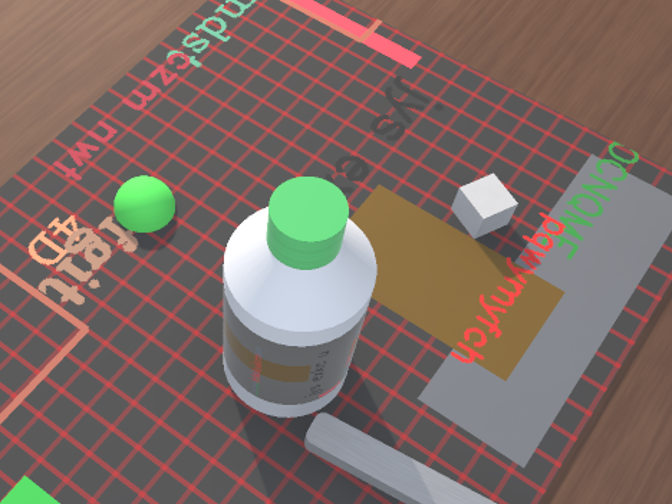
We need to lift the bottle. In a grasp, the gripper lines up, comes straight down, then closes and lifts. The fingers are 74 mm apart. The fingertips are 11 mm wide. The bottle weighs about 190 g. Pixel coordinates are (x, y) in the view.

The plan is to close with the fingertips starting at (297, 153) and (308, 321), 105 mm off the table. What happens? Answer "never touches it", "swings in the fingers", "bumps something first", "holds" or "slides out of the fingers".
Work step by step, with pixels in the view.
Way in: clear.
The fingers overlap it by 15 mm from their tips.
Width at the pads: 27 mm
Once gripped, the pads press on it head-on.
Weight: about 190 g
Center of mass: (293, 308), 1 mm horizontally from the middle of where it's gripped
The pads can hold that.
Answer: holds
